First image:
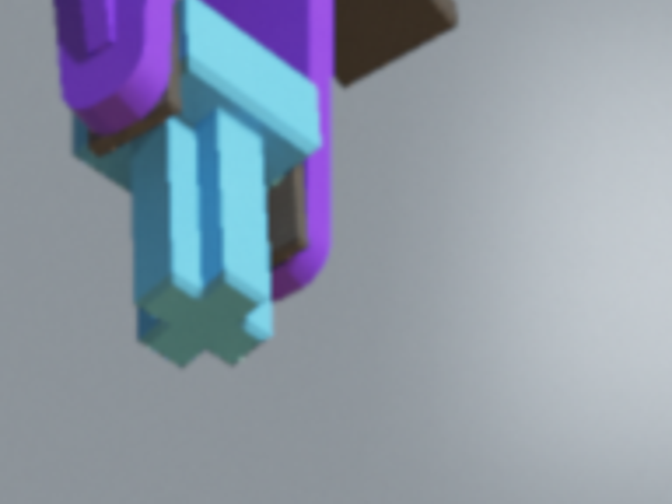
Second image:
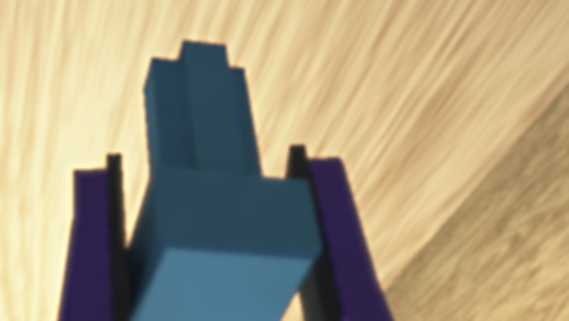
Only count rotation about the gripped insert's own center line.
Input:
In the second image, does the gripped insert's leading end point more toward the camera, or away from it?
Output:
Away
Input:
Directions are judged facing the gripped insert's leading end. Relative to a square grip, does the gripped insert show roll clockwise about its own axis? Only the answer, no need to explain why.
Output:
No
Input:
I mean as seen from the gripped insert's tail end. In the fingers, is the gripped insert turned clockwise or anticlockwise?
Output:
Clockwise
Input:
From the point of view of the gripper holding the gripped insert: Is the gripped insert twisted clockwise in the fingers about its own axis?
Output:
Yes
